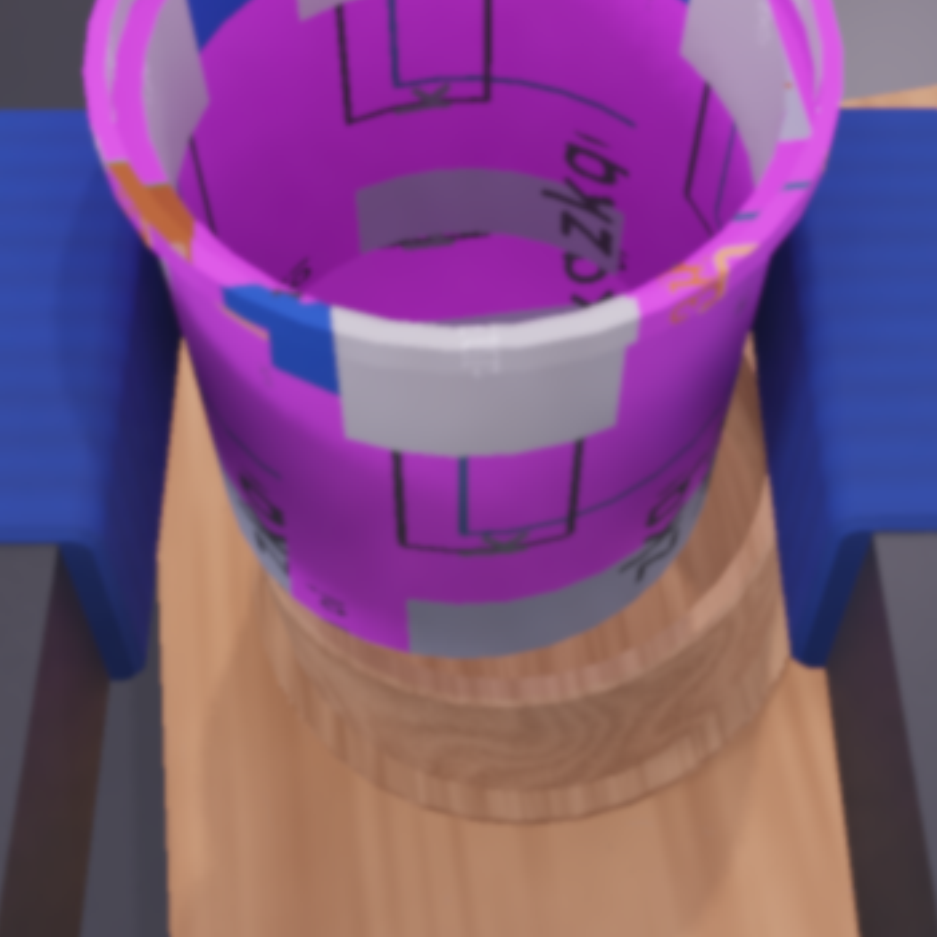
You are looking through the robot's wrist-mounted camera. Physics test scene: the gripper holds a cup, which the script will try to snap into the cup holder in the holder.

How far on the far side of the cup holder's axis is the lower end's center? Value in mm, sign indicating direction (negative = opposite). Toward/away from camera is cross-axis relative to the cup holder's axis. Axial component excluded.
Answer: -5
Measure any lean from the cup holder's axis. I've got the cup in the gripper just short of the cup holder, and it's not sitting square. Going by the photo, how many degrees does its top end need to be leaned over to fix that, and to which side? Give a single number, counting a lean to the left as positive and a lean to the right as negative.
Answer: 5°
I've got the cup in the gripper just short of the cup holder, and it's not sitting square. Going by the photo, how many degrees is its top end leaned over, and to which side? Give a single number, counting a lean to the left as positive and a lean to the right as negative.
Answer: -5°
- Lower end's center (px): (468, 425)
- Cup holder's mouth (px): (513, 437)
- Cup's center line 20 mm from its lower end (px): (467, 247)
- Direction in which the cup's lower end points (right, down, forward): [-0.03, 0.63, 0.78]
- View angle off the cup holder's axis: 31°
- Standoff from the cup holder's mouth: 11 mm
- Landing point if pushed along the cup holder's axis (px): (483, 504)
